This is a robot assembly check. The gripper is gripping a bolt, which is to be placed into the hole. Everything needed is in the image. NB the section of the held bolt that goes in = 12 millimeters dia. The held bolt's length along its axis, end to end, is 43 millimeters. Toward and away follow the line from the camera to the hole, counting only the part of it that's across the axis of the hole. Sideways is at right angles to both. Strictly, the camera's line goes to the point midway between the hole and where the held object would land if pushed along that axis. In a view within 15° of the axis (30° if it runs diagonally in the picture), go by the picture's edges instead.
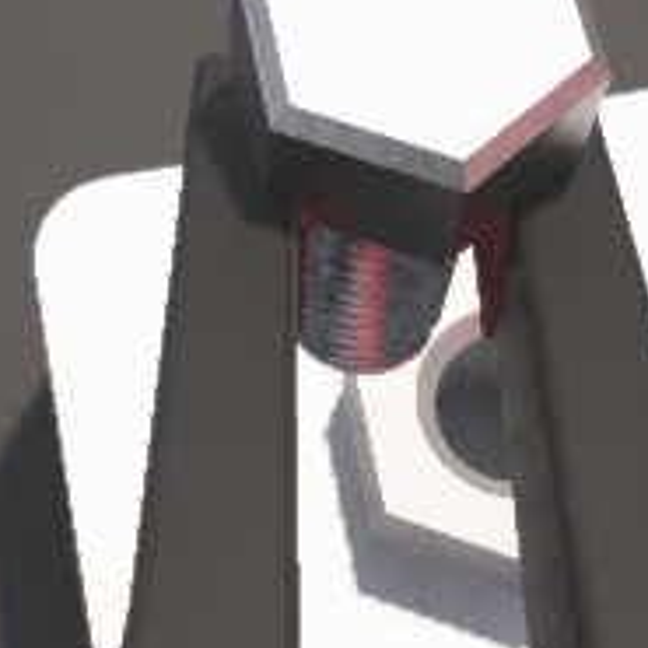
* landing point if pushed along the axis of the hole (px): [328, 438]
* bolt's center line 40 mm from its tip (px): [416, 31]
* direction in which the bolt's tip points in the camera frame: [-0.01, 0.49, 0.87]
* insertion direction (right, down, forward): [0.00, 0.45, 0.89]
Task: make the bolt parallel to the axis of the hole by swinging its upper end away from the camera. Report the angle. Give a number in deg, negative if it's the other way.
-2
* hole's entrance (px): [514, 400]
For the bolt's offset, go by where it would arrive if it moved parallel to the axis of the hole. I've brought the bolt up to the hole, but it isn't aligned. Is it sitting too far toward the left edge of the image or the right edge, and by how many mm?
The left edge, 13.9 mm
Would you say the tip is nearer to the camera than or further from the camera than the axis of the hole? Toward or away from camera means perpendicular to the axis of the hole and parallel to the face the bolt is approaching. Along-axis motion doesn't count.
nearer
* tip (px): [360, 301]
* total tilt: 3°
